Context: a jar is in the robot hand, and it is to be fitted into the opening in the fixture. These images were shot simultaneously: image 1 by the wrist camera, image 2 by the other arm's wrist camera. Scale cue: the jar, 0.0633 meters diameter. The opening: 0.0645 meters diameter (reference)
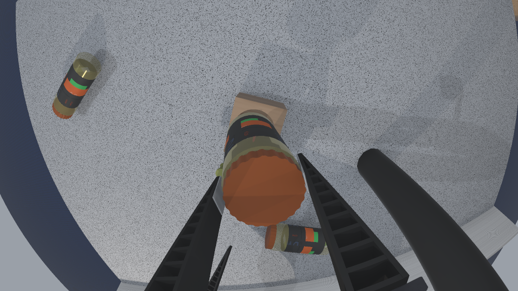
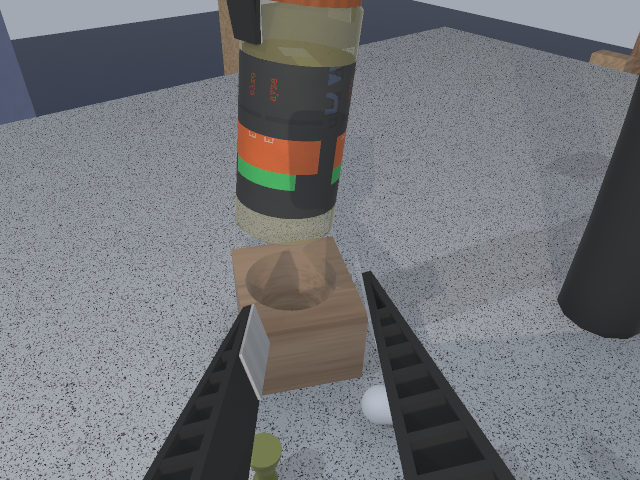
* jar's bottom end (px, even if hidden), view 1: (251, 135)
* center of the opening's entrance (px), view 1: (253, 129)
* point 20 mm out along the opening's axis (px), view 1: (253, 133)
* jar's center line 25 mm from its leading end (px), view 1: (252, 141)
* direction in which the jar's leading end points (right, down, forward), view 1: [-0.12, -0.33, 0.93]
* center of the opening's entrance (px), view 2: (291, 278)
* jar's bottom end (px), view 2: (284, 221)
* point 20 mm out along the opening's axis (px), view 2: (291, 256)
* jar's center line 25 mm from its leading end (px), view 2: (287, 186)
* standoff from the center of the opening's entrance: 45.7 mm
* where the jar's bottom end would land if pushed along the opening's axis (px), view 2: (285, 274)
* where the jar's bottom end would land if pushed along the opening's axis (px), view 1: (252, 126)

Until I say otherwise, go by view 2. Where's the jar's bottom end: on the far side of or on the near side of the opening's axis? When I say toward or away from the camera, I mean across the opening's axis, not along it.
far side

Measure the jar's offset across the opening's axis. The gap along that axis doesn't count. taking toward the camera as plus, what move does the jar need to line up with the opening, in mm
+4.6 mm

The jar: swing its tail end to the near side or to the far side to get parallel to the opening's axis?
near side

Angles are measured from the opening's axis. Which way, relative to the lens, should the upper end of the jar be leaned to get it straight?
Toward the lens

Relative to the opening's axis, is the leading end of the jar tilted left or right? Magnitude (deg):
5 degrees left
